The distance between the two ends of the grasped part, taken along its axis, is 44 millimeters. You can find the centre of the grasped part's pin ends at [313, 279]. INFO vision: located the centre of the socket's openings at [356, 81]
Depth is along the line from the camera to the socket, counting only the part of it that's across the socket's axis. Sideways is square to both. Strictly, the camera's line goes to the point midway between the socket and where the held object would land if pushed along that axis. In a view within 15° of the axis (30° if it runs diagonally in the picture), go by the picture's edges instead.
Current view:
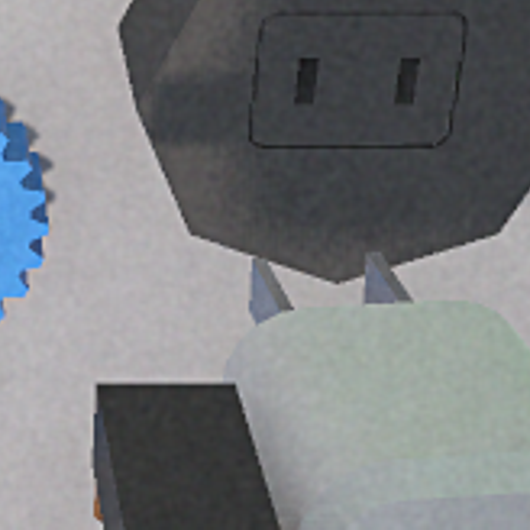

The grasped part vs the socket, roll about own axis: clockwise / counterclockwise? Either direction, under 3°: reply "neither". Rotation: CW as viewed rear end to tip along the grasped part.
neither
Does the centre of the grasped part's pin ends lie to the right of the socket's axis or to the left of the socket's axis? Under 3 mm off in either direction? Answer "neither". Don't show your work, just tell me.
Left
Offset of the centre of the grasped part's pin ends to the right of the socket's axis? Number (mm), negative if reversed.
-12.6
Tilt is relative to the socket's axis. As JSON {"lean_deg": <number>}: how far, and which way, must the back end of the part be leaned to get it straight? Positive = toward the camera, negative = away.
{"lean_deg": -7.6}
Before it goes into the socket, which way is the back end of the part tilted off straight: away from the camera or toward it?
The back end is tilted 7.6° toward the camera.
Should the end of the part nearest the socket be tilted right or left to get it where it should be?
right
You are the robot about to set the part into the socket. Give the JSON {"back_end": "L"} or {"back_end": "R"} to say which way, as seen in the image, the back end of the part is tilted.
{"back_end": "R"}
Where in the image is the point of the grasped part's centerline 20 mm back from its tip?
[379, 390]
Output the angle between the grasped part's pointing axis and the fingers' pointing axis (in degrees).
5.4
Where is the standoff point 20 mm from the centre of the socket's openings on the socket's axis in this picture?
[398, 183]
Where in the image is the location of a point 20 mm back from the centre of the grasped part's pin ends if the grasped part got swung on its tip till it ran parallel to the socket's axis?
[358, 419]
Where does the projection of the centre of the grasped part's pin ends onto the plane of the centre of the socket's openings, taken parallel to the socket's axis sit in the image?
[249, 82]
